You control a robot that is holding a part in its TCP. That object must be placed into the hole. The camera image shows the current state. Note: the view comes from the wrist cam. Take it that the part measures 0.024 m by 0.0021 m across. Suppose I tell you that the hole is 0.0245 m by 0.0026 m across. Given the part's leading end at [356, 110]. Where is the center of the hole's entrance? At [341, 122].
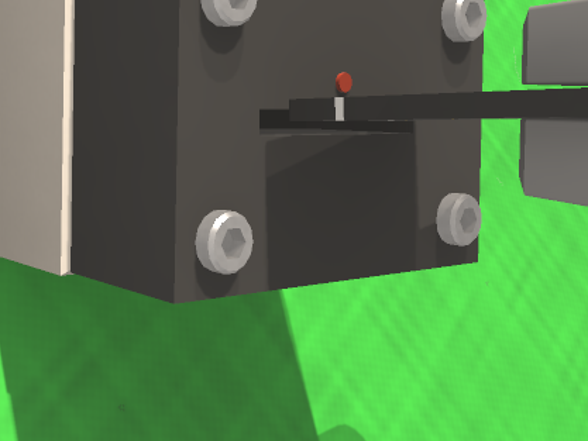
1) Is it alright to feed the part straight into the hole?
No. Tilt the part's rear end 3° down in the image and 5° towards the camera, pivoting on its leading end. Move the part 1.2 mm down in the image and 0.5 mm towards the camera. Then guide it straight in.

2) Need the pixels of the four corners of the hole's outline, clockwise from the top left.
[259, 109], [413, 109], [412, 133], [259, 136]

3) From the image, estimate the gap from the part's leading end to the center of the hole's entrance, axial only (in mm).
1.3 mm

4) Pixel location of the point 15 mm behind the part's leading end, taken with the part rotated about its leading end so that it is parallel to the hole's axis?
[525, 114]

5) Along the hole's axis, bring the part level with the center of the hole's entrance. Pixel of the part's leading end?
[344, 110]

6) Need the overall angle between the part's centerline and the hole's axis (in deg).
6°
